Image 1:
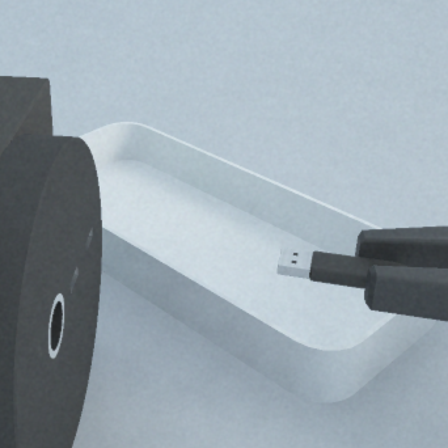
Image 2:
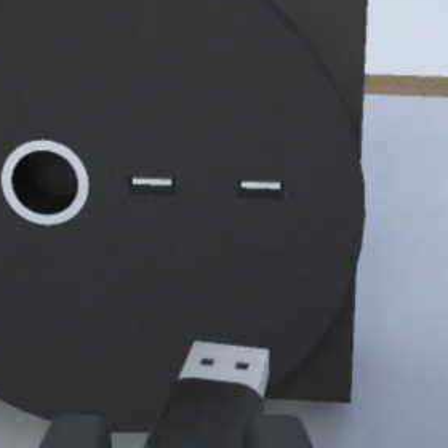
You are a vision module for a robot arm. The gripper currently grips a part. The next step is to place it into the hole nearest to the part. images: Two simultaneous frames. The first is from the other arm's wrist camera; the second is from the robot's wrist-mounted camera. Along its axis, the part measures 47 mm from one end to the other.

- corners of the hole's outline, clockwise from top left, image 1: (92, 226), (92, 236), (86, 253), (85, 243)
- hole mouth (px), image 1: (89, 239)
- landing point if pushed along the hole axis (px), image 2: (250, 189)
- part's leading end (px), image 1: (279, 260)
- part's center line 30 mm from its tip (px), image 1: (361, 272)
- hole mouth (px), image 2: (260, 190)

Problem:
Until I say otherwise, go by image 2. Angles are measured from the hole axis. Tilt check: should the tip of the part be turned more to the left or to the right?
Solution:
left

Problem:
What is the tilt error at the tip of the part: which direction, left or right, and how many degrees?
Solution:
Right, 7°
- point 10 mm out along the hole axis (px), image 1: (113, 242)
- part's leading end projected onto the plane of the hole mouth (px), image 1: (87, 243)
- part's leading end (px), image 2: (231, 357)
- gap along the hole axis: 75 mm
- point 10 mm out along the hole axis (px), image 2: (259, 205)

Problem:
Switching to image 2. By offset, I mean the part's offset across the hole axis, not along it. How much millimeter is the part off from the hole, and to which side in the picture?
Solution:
3 mm to the left

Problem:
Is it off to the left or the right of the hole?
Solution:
left
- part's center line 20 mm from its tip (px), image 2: (204, 436)
